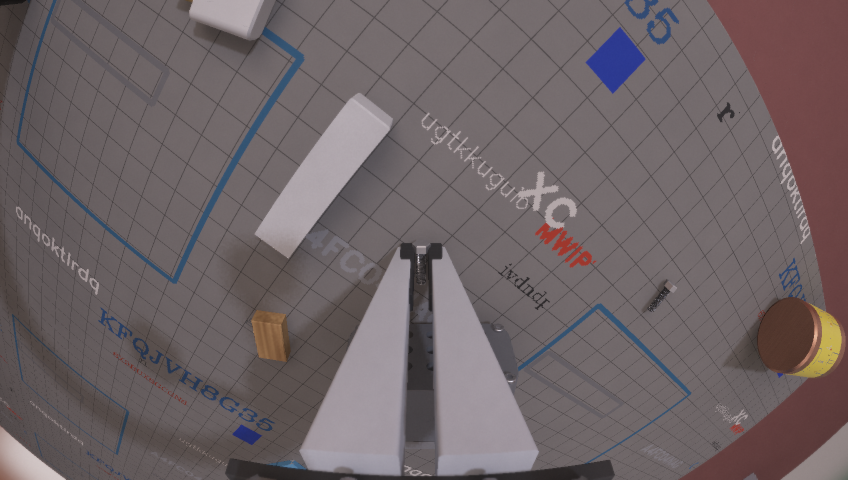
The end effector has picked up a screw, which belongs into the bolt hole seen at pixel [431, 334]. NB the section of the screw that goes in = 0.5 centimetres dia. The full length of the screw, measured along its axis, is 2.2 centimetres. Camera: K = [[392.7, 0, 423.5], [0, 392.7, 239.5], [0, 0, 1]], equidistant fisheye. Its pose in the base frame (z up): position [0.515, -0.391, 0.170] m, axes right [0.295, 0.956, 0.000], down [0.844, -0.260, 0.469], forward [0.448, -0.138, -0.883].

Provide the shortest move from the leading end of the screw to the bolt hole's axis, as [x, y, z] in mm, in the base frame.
[1.7, 5.4, 9.7]
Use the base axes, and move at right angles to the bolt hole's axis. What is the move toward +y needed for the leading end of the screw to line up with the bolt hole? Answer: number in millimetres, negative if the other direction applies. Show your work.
Move to the right ≈ 5.7 mm, along [0.29, 0.96, 0.01]
Move away from the viewer ≈ -9.6 mm, along [0.00, 0.01, -1.00]
y: 5.7 × 0.96 + -9.6 × 0.01 = 5.4 mm
So: 5.4
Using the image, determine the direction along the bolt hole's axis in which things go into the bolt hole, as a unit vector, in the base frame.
[0.96, -0.29, 0.00]
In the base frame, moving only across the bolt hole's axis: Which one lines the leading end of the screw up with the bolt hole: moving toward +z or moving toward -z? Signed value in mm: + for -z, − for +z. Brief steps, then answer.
Move to the right ≈ 5.7 mm, along [0.29, 0.96, 0.01]
Move away from the viewer ≈ -9.6 mm, along [0.00, 0.01, -1.00]
z: 5.7 × 0.01 + -9.6 × -1.0 = 9.7 mm
So: -9.7
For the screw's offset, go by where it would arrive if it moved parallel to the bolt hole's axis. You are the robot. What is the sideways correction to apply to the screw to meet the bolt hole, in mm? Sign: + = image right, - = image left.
+5.7 mm
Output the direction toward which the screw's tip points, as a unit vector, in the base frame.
[0.95, -0.31, 0.04]
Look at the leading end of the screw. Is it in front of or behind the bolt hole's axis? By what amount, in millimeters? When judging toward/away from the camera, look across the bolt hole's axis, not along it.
9.6 mm behind
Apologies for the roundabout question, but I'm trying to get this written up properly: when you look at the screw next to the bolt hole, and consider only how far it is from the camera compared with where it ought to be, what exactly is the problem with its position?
It's too far from the camera
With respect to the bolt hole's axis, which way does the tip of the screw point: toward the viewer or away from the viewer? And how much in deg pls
2° toward
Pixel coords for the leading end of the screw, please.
[421, 282]
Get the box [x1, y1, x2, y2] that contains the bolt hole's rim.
[426, 330, 437, 338]
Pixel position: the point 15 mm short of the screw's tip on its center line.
[421, 256]
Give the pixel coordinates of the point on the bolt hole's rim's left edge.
[426, 334]
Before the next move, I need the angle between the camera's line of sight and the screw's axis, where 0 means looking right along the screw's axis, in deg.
58
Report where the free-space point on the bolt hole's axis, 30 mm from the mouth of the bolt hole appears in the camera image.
[432, 287]
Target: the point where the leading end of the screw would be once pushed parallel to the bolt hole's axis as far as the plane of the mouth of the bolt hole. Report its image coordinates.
[421, 322]
